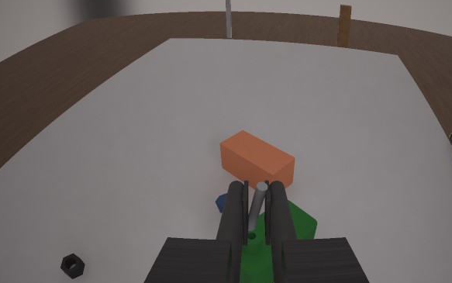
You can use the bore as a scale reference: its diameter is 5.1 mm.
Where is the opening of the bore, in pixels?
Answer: (251, 235)

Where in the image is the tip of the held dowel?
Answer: (250, 226)

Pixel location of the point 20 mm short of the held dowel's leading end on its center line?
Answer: (256, 205)

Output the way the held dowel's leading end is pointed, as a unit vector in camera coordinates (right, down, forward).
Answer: [-0.17, 0.74, 0.65]

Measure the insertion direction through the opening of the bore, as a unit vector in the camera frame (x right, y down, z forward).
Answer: [0.01, 0.83, 0.56]

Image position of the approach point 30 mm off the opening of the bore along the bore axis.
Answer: (250, 200)

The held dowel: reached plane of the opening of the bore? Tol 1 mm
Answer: No

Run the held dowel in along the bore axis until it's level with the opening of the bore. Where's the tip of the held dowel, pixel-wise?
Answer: (250, 246)

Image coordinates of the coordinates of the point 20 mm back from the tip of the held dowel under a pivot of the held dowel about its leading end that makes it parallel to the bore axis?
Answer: (249, 200)

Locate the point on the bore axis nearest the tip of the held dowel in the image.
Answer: (251, 216)

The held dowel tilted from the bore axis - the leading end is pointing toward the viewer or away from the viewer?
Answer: Away

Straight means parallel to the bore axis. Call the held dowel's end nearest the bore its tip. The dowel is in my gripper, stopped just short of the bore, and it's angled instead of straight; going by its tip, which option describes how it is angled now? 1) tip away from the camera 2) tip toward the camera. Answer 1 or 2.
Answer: 1

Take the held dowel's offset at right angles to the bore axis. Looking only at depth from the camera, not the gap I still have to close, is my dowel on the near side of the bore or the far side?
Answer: It's on the near side.

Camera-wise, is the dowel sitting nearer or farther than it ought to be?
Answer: nearer

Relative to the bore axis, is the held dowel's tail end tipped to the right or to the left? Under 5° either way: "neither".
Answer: Right

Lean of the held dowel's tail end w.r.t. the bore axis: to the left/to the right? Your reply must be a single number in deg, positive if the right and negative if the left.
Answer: 9.6
